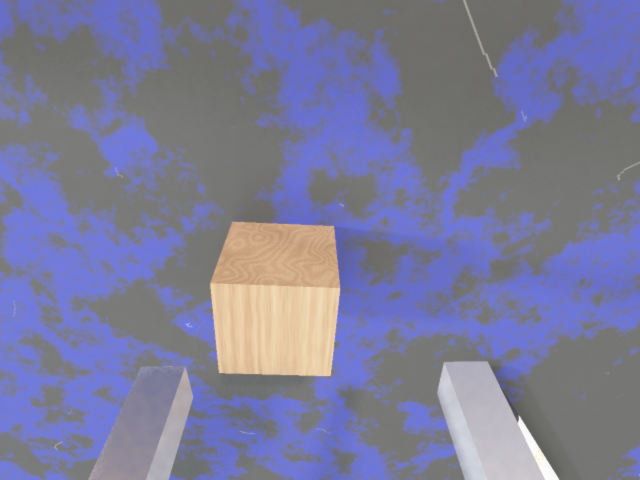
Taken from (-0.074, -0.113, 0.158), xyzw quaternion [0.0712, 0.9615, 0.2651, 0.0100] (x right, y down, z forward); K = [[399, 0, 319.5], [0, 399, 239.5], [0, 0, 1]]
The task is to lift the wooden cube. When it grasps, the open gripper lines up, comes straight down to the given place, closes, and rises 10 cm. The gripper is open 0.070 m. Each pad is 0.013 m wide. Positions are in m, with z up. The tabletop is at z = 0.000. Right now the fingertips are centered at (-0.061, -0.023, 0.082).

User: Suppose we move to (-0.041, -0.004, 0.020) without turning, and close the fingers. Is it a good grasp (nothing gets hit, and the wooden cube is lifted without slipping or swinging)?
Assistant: Yes
